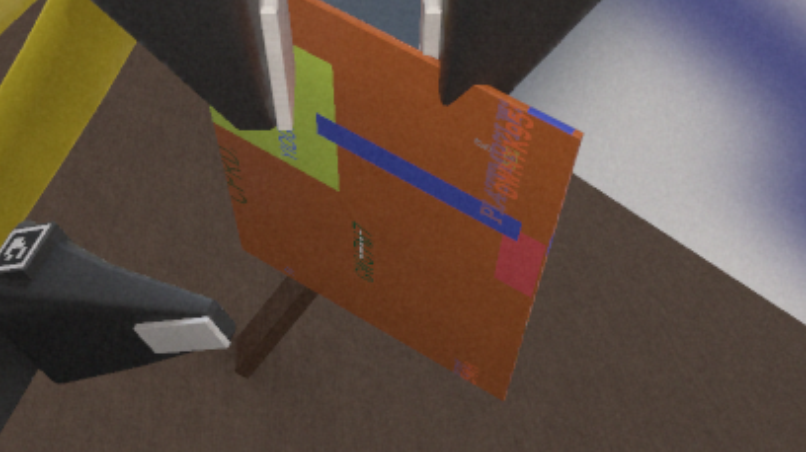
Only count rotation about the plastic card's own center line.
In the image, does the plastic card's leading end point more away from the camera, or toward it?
away

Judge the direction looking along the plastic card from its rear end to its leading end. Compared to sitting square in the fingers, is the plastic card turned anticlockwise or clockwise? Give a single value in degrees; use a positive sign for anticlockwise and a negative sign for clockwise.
-32
